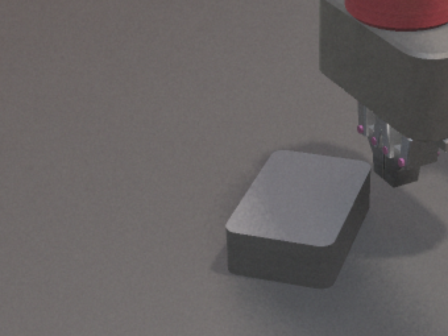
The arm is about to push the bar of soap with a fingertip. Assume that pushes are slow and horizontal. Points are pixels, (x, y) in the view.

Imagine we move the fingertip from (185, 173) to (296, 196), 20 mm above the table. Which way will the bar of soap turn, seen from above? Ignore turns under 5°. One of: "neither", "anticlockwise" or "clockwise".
clockwise
